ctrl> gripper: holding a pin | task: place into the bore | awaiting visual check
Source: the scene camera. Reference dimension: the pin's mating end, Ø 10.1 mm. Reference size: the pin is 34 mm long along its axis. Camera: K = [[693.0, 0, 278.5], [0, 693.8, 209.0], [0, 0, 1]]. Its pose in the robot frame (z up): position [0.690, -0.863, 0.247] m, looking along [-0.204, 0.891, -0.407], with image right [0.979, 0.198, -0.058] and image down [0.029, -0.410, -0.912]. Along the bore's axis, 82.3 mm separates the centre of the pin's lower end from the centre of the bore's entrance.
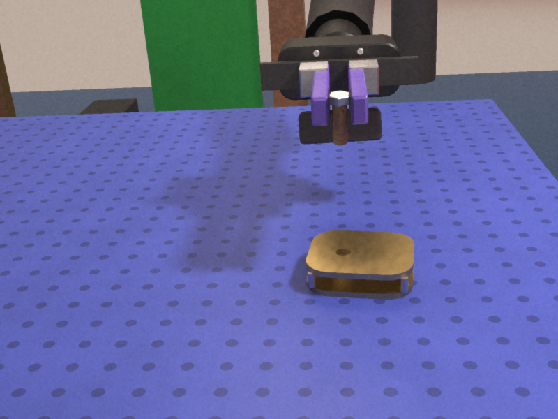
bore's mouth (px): (343, 252)
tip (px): (340, 142)
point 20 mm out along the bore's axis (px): (342, 227)
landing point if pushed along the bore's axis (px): (342, 251)
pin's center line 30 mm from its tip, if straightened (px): (339, 99)
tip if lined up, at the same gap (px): (340, 143)
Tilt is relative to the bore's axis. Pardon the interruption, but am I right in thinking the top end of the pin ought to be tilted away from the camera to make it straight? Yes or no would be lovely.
Yes
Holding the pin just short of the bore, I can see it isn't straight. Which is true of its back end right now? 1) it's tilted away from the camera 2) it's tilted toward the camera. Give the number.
2
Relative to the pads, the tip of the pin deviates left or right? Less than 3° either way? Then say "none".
none
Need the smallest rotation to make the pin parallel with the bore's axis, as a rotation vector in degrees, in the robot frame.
[-5, -1, 0]
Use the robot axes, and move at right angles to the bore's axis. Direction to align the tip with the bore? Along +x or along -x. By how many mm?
+x, 0.1 mm
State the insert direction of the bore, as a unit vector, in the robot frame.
[0.00, 0.00, -1.00]
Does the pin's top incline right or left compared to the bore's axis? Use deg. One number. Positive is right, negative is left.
-0.1
